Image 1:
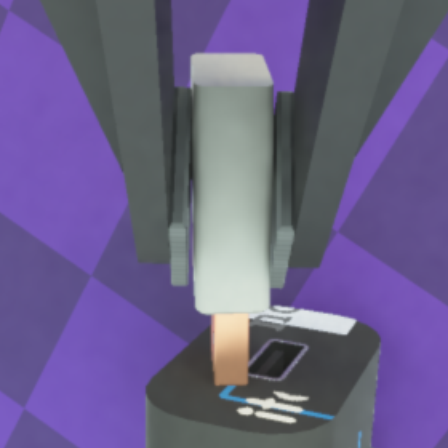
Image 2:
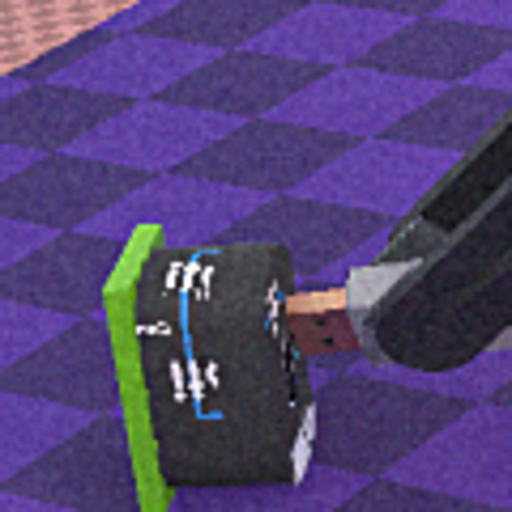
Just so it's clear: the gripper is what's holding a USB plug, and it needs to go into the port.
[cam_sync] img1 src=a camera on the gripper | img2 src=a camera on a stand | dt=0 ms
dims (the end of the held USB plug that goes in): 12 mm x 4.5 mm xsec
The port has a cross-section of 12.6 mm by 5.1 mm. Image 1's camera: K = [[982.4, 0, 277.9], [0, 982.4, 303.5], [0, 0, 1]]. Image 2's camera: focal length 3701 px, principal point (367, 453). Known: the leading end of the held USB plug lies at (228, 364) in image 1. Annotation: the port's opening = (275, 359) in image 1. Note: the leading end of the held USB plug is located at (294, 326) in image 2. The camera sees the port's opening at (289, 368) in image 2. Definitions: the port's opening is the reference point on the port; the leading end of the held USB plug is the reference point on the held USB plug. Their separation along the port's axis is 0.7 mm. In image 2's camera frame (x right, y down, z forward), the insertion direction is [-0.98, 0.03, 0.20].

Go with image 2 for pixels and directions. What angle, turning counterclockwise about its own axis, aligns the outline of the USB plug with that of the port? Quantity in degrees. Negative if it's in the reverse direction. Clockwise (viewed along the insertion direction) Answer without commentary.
-24
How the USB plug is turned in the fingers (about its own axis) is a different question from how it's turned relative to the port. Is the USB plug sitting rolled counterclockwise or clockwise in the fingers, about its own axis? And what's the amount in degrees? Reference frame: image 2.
Counterclockwise, 3 degrees
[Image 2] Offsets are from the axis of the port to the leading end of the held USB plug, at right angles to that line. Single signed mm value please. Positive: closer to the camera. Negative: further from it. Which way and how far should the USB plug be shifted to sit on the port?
1.8
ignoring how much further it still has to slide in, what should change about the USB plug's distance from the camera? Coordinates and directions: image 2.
make it closer
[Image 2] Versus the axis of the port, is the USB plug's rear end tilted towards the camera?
Yes
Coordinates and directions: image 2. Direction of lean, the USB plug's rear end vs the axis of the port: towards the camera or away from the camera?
Towards
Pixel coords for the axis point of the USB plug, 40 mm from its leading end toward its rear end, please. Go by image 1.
(230, 74)
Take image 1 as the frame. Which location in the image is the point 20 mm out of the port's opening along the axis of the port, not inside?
(283, 223)
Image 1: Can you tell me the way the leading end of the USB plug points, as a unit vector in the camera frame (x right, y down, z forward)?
[-0.03, 0.90, 0.44]
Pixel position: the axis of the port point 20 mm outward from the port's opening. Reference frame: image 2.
(400, 364)
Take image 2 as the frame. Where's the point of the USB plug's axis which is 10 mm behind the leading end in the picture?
(348, 319)
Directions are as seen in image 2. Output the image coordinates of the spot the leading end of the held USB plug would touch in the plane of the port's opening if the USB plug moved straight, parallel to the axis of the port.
(290, 326)
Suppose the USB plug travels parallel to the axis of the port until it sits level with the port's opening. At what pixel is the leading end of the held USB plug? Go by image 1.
(228, 368)
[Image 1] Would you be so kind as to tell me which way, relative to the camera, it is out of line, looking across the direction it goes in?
Toward the camera
